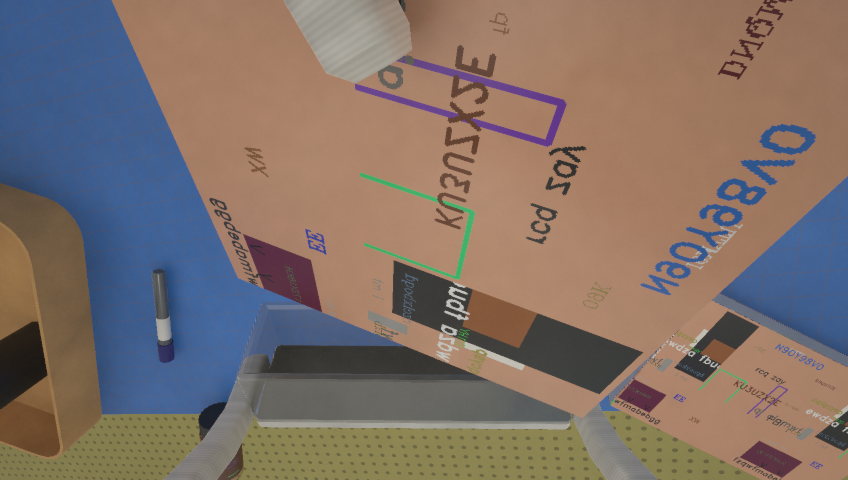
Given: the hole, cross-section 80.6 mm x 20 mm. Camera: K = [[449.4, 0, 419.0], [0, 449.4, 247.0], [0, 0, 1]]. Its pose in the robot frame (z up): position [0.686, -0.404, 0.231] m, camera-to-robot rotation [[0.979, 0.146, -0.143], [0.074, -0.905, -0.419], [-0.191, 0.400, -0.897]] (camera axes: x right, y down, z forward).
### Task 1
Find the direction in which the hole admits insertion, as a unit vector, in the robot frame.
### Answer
[0.00, -0.95, -0.30]

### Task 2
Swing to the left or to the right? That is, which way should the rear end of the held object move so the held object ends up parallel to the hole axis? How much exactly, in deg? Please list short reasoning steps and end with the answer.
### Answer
Tip at (414, 308)
50 mm back along its center line: (432, 126)
If it were straight, that would be at (415, 95)
The difference has a component of 16.7 px to the right
At about 6.82 px/mm, that's 16.7 / 6.82 = 2.4 mm
Its rear end leans asin(2.4 / 50) = 3° that way, so its tip points to the left
Final answer: 3° left

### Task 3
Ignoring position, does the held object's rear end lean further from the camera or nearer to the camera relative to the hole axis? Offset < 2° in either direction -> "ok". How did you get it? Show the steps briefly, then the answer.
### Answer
If it were straight, the held object would be seen about 40° from end-on
It's seen about 30° from end-on
Its rear end leans 40 - 30 = 10° nearer to the camera, so its tip points further from the camera
Final answer: Nearer

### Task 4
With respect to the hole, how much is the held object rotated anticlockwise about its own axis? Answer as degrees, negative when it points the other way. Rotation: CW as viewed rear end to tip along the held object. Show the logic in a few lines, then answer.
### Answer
Across its tip, its midline runs from (264, 250) to (587, 375)
Matched to the hole, that would run from (236, 301) to (585, 314)
So it's rolled about 22° clockwise
Final answer: -22

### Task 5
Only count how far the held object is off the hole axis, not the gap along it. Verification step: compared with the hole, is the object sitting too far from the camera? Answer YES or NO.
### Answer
NO

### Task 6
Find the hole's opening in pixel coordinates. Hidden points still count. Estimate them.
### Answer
(414, 338)

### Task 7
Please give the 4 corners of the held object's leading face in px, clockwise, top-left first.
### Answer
(284, 224), (593, 339), (580, 415), (241, 278)

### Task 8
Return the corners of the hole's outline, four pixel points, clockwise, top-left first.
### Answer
(268, 307), (561, 309), (580, 373), (247, 370)

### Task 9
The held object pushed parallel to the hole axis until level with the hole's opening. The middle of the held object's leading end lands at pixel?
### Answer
(413, 350)
